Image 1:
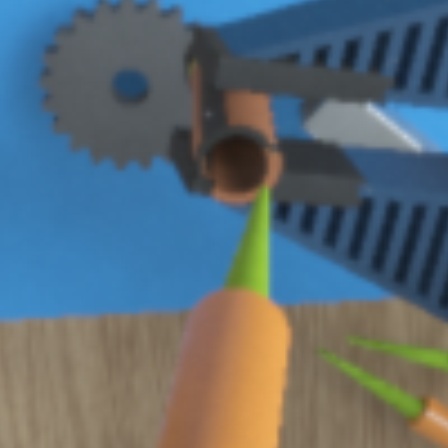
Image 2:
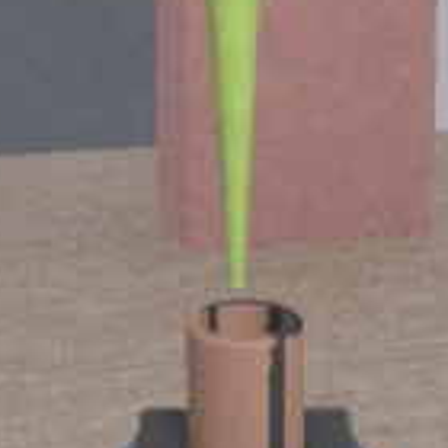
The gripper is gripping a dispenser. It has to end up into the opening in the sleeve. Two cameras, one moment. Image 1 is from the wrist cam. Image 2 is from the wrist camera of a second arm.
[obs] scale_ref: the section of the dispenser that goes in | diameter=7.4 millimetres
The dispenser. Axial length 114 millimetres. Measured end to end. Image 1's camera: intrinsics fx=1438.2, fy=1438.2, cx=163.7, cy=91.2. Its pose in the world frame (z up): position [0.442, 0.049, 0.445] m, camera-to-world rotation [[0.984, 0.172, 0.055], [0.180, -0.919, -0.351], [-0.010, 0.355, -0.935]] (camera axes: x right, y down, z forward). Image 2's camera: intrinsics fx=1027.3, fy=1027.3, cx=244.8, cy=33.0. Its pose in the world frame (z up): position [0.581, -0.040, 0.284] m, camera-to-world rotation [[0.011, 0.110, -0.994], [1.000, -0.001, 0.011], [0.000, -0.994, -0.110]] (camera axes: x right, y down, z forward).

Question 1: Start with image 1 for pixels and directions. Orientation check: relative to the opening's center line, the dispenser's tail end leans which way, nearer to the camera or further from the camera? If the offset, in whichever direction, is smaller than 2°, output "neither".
neither
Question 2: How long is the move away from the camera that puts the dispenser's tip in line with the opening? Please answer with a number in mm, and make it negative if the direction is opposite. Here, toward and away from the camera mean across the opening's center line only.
-2.2
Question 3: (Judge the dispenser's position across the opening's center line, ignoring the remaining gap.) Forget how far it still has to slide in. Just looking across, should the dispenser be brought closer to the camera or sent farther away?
closer
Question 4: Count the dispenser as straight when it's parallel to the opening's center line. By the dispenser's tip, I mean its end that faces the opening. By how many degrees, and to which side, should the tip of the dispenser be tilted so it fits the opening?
7° to the left
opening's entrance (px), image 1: [236, 165]
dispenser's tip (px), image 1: [263, 190]
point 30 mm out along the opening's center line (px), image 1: [244, 253]
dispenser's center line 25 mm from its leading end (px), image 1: [250, 263]
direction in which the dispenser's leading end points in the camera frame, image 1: [0.14, -0.34, 0.93]
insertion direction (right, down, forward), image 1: [0.01, -0.35, 0.93]
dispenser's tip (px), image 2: [236, 287]
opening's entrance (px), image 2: [245, 319]
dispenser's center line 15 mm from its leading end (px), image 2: [234, 151]
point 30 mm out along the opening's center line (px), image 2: [245, 61]
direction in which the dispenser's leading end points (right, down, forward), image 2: [0.02, 1.00, -0.02]
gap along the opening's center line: 5.4 mm
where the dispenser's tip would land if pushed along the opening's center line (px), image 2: [236, 334]
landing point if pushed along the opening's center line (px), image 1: [261, 175]
